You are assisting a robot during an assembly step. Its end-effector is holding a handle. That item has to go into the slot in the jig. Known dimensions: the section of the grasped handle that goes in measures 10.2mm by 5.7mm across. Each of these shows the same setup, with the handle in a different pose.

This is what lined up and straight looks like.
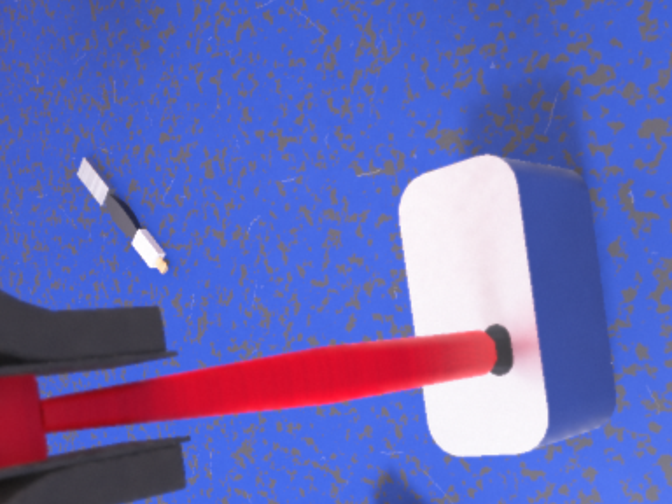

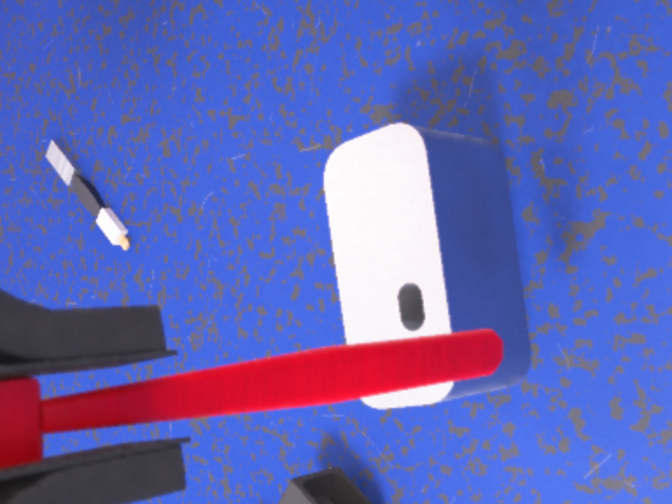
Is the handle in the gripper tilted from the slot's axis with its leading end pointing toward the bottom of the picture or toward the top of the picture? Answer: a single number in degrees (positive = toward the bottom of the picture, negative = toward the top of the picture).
-0.1
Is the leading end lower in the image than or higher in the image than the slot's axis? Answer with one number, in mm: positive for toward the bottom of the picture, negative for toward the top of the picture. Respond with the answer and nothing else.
+12
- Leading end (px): (496, 350)
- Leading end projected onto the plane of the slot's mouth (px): (501, 349)
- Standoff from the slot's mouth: 2 mm

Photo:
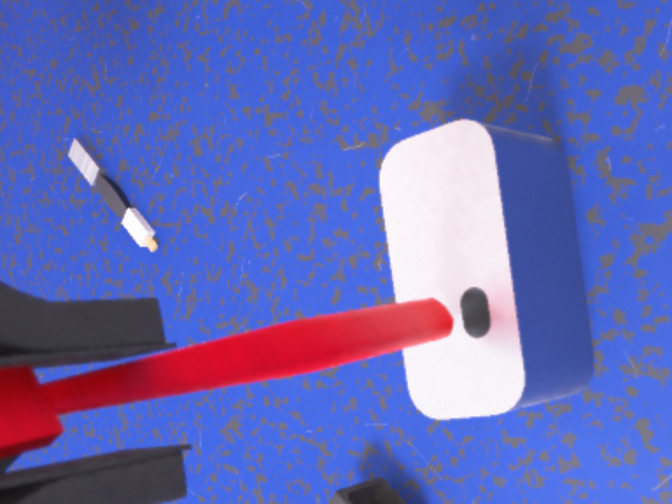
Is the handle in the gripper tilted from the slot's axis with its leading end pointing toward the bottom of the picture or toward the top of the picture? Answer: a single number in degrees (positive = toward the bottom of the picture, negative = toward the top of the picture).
-3.3
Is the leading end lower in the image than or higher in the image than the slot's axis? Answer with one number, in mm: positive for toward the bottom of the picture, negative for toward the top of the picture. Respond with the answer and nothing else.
0
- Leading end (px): (444, 316)
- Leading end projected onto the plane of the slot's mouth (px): (455, 315)
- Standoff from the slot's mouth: 5 mm
